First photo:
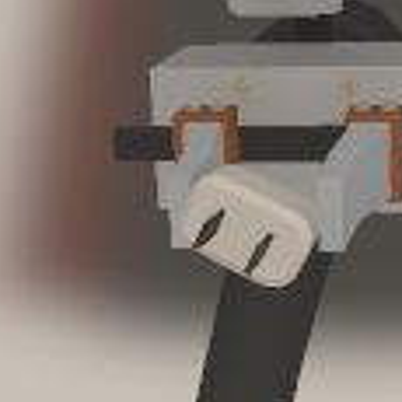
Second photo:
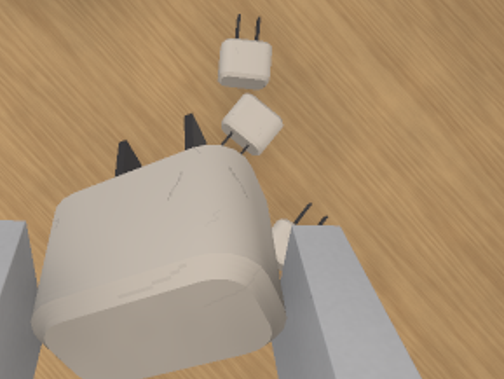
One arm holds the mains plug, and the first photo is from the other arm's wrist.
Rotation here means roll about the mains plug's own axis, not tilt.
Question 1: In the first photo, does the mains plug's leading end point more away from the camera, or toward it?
Toward
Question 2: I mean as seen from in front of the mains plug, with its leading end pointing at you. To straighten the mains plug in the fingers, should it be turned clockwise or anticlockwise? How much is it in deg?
26° anticlockwise
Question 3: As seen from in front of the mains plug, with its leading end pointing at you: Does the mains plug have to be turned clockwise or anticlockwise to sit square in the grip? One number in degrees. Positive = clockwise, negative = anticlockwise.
-26
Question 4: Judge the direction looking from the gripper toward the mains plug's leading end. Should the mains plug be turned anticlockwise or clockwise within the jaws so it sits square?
Clockwise
